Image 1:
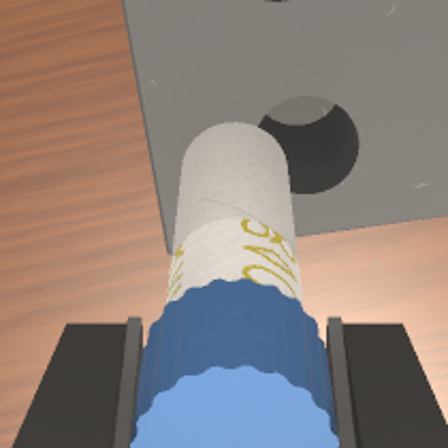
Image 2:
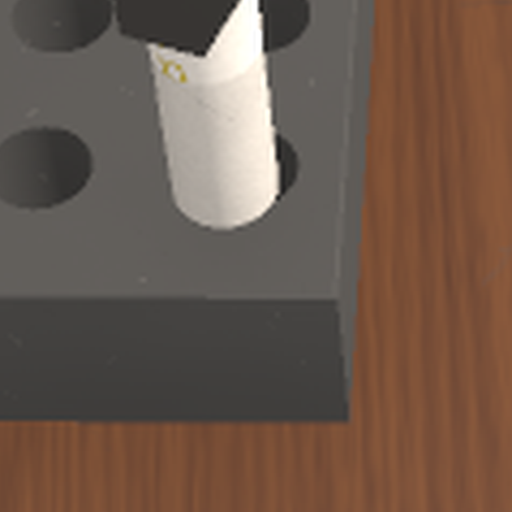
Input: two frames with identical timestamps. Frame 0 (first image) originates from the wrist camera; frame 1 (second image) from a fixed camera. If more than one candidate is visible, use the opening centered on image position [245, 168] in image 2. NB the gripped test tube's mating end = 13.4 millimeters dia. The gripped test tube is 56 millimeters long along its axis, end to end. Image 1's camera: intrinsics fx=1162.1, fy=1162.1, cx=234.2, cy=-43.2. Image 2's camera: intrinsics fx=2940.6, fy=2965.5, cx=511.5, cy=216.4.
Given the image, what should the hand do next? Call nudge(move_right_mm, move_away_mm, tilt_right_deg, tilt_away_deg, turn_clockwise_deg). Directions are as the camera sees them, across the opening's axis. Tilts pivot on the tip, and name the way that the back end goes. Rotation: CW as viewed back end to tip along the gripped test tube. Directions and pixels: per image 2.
nudge(2.8, 9.1, 0, 0, 0)
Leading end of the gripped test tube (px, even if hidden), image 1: (234, 168)
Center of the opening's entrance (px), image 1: (306, 145)
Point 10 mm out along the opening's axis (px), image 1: (311, 177)
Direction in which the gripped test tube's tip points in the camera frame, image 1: [0.00, -0.23, 0.97]
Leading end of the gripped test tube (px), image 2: (226, 190)
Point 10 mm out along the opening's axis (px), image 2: (238, 117)
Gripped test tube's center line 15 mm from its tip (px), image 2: (215, 112)
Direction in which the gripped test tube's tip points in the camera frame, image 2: [0.01, 0.63, 0.78]
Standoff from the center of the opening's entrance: 7 mm
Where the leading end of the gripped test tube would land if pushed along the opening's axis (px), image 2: (231, 224)
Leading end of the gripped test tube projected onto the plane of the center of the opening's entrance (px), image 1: (234, 147)
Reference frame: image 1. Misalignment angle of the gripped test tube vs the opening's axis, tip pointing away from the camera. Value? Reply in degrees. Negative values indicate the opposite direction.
0
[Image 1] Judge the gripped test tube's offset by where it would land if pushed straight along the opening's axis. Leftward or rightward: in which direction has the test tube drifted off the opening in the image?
Leftward
